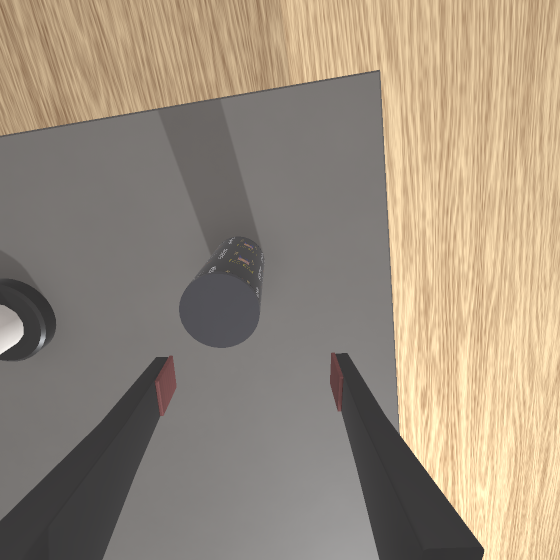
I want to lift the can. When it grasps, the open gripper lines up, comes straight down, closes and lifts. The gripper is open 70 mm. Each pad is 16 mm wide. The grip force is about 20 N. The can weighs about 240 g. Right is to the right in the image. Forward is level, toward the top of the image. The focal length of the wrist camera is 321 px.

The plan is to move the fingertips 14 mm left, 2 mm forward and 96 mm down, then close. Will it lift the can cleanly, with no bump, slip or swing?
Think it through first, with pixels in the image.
Open fingertips: (192, 293) and (288, 292)
Their height above the table: 108 mm
Way in: a finger hits the can at (181, 295).
Answer: No.

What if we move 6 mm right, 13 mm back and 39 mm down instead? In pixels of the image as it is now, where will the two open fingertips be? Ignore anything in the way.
(207, 351) and (327, 348)

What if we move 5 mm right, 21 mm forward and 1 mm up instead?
(181, 329) and (344, 326)

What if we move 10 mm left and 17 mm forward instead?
(146, 336) and (308, 333)

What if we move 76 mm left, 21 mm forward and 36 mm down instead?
(45, 300) and (178, 297)

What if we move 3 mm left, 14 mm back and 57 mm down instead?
(199, 338) and (309, 336)

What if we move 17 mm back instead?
(178, 403) and (328, 400)

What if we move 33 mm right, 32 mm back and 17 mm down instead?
(252, 403) and (382, 400)

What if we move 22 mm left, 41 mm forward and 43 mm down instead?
(149, 259) and (280, 257)
